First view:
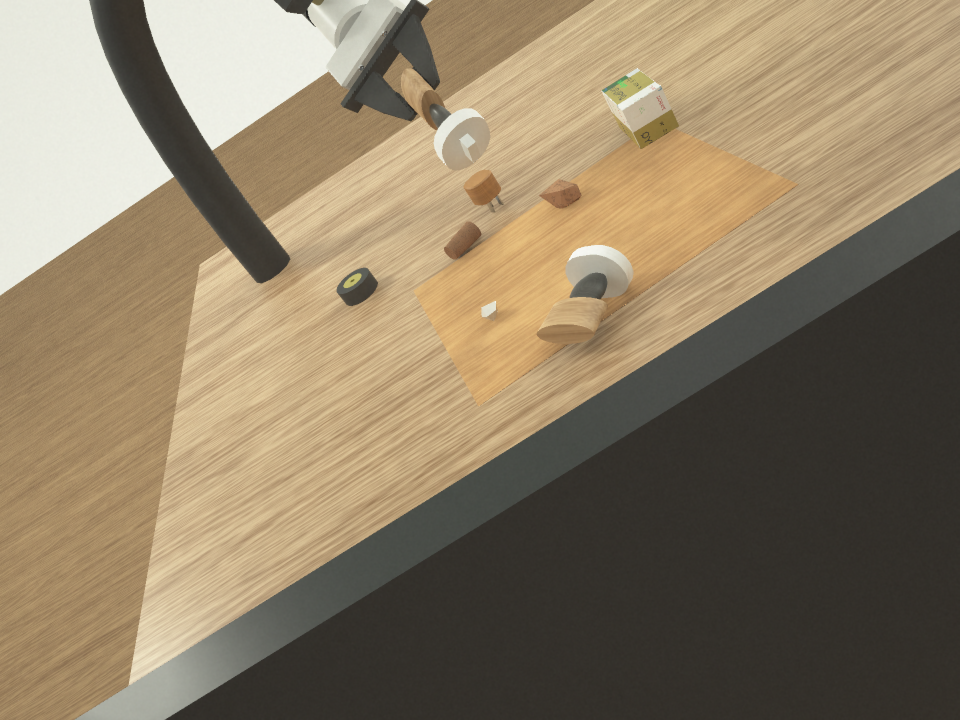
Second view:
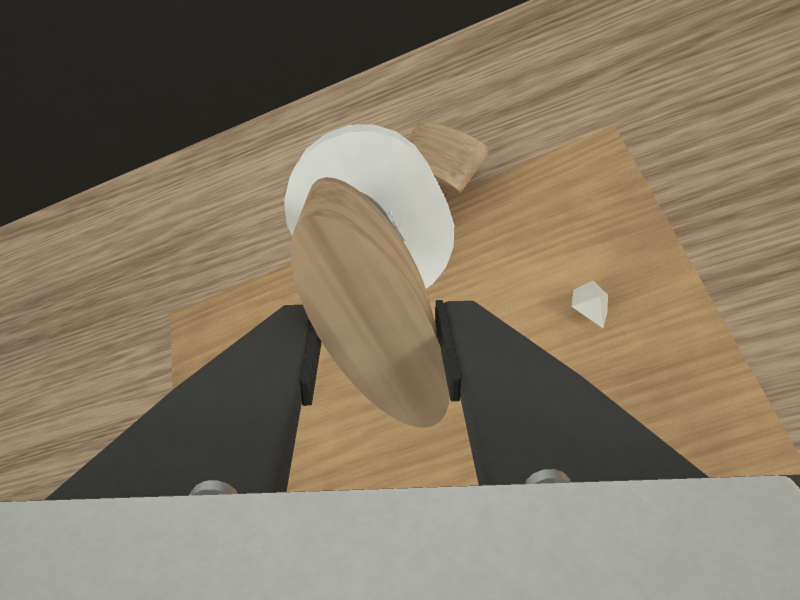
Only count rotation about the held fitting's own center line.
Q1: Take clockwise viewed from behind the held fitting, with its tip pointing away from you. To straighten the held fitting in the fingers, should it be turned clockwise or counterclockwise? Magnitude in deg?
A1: clockwise, 27°
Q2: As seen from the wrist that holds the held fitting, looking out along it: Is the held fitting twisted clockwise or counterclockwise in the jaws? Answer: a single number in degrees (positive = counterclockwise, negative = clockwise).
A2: 27
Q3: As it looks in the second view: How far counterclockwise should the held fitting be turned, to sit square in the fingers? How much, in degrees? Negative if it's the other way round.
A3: -27
